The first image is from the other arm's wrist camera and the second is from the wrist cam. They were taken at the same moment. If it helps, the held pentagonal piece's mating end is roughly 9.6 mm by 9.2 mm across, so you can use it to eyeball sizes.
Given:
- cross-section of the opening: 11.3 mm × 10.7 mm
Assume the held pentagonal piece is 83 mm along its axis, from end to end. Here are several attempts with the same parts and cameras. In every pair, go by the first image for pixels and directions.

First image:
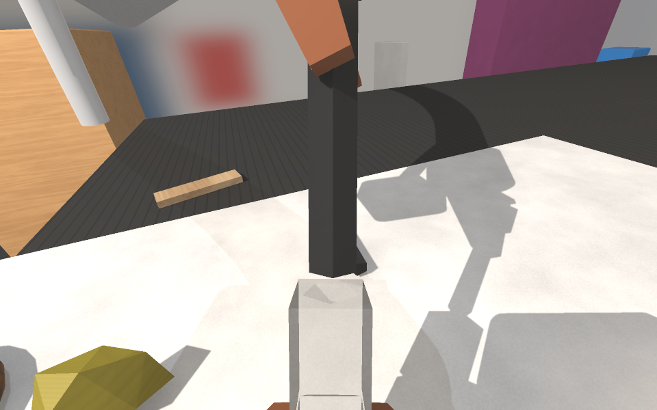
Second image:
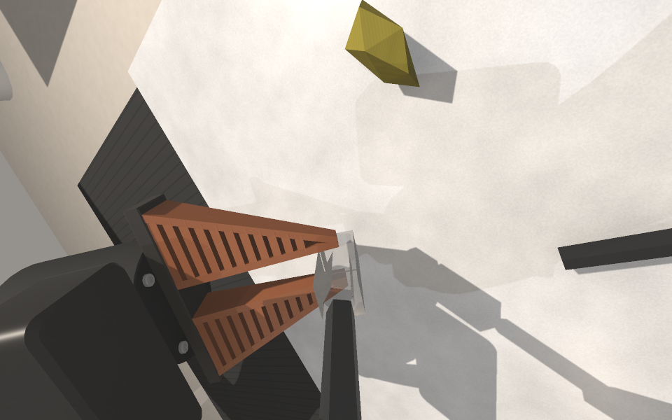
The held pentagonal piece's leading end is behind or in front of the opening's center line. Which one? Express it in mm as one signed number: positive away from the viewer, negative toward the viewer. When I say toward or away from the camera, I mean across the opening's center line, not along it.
0.3
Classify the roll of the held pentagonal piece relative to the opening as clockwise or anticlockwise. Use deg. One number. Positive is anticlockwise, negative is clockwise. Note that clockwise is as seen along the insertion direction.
0

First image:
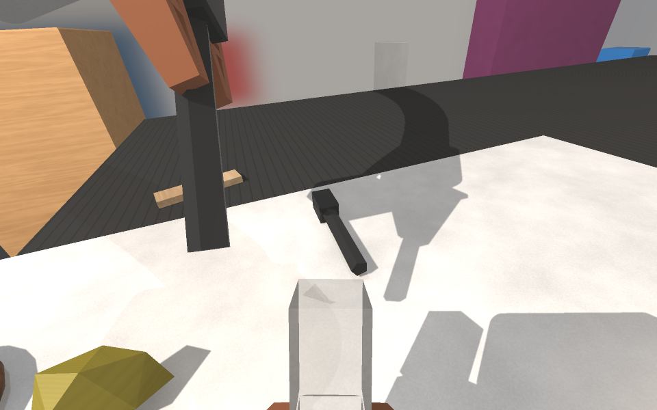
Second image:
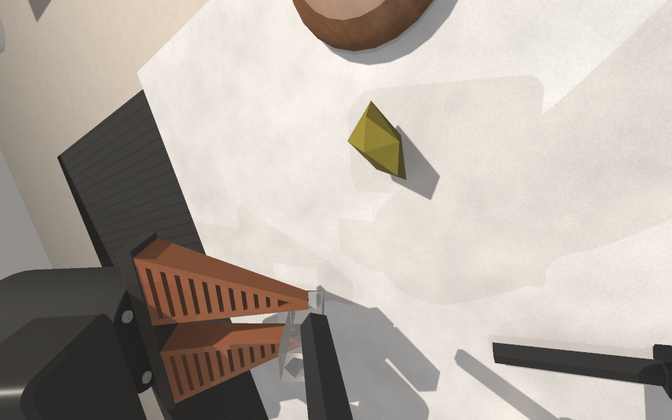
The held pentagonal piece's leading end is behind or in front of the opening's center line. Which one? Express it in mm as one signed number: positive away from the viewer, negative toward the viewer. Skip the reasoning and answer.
14.0
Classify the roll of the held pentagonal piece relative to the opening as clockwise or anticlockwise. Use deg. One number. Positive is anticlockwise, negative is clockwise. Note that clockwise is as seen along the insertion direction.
0

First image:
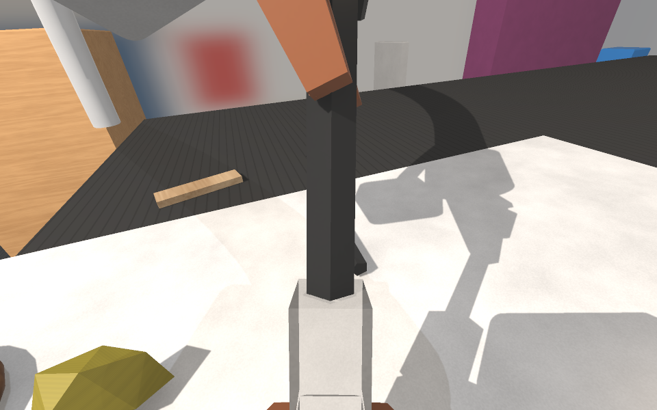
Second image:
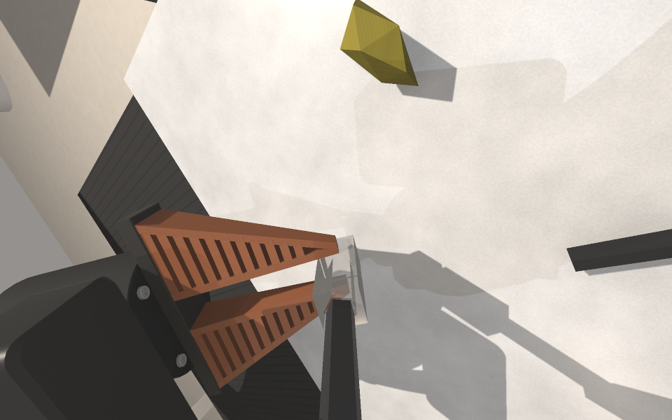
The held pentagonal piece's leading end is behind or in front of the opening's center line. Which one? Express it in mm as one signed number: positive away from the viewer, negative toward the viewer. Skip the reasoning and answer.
0.1
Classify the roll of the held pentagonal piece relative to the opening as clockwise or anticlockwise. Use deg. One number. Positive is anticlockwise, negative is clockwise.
0

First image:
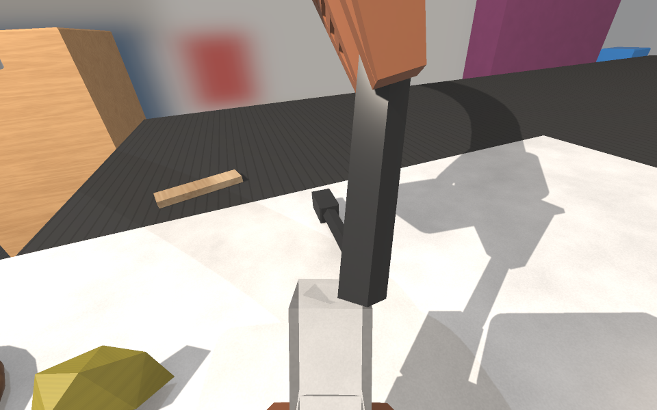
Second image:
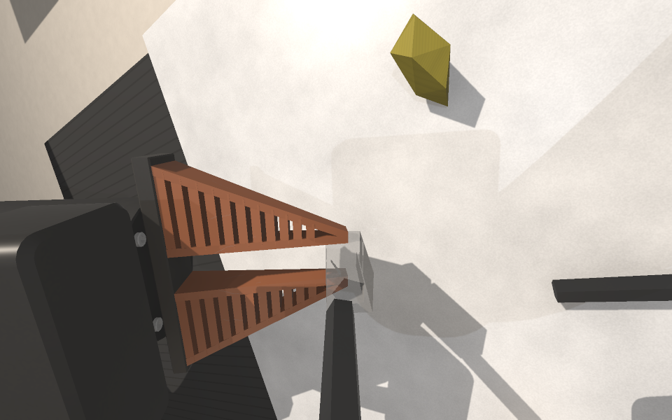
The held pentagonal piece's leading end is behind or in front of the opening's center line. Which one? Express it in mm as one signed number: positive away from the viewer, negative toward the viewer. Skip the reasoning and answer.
-2.6
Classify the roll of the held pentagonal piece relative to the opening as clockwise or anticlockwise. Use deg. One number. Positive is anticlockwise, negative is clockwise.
8

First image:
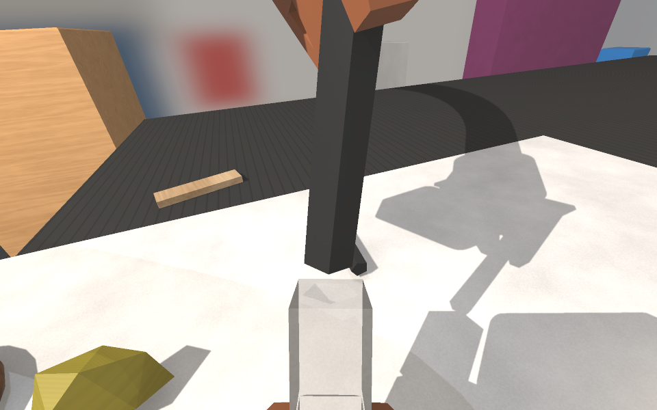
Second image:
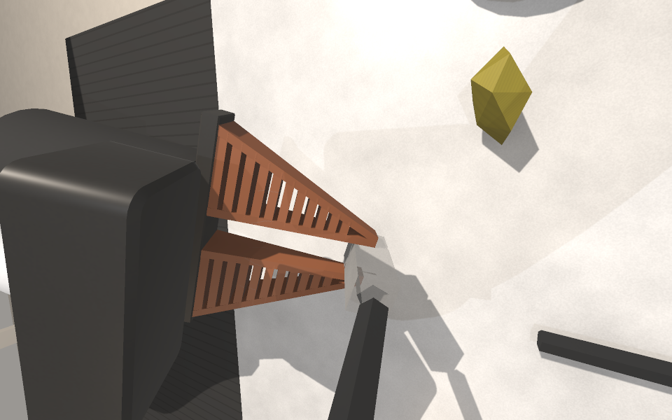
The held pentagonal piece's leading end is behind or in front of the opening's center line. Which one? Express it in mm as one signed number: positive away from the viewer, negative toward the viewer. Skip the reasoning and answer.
-0.5
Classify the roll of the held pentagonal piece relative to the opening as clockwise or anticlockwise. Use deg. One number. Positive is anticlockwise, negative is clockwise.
2
